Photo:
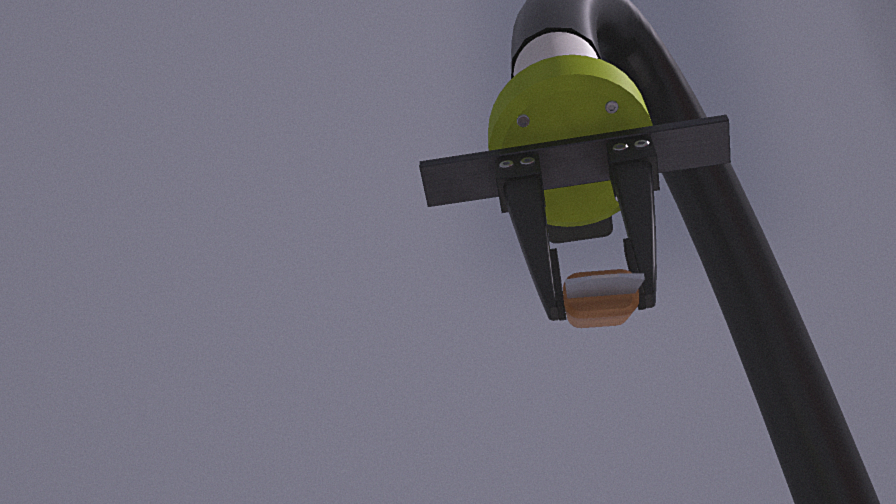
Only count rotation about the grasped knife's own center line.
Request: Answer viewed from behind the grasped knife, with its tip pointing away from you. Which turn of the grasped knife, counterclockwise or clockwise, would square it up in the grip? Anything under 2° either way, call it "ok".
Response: clockwise
